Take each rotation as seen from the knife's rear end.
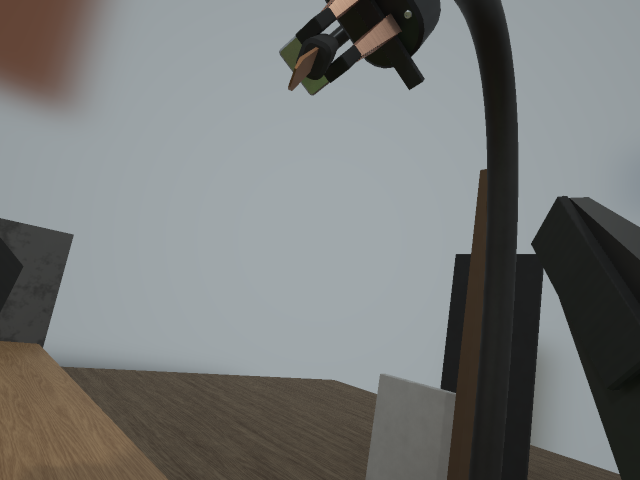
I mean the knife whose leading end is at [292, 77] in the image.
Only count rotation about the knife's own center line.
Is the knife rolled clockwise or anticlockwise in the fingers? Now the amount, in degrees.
30° clockwise
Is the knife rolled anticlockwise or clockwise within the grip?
Clockwise
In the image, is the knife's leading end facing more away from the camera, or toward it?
Toward
